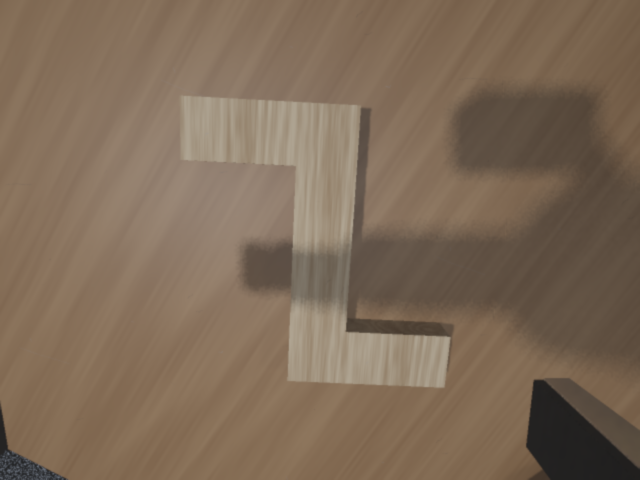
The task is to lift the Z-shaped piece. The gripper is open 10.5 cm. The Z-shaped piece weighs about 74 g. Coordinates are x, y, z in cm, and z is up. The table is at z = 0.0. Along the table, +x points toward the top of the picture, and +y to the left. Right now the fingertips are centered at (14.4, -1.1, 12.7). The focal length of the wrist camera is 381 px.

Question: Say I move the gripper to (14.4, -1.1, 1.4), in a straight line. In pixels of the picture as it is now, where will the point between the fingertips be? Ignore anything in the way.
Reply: (297, 267)

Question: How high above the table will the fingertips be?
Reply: 1.4 cm

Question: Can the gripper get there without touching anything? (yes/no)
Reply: yes

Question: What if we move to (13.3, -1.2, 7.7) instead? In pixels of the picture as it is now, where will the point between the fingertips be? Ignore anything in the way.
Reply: (290, 347)

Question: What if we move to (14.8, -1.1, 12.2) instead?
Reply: (270, 376)
